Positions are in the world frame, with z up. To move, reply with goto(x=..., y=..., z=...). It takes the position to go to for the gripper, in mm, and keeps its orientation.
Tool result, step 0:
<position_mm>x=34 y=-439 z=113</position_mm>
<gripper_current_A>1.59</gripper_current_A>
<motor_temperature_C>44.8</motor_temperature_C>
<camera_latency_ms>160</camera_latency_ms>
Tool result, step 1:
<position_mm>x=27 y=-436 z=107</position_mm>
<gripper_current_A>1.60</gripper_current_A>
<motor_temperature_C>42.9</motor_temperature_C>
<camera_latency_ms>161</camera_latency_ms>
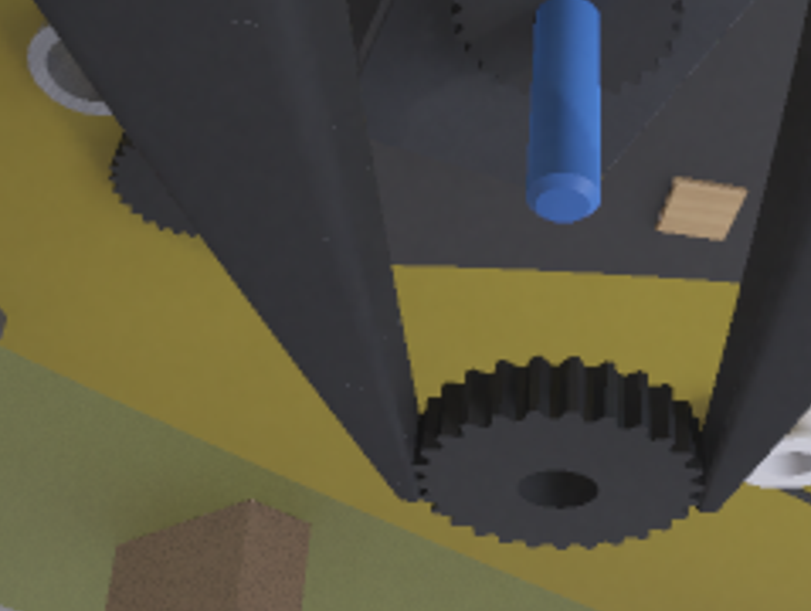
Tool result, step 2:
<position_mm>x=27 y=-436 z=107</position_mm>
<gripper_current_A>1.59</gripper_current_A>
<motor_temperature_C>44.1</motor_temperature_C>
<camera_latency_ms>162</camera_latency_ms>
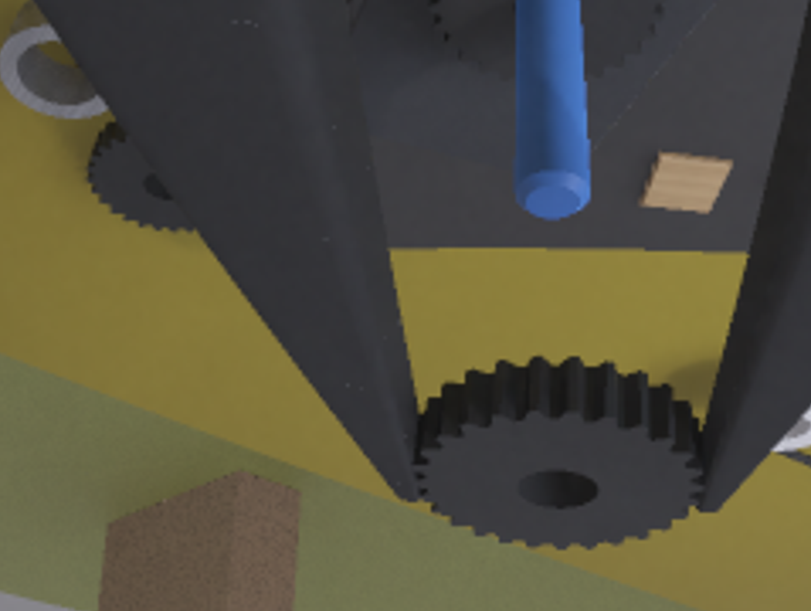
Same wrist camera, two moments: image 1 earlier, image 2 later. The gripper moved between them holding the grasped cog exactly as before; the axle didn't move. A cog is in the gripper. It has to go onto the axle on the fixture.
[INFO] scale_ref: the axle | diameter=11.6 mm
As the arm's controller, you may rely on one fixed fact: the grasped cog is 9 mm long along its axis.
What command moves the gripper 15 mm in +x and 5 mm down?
goto(x=42, y=-436, z=102)
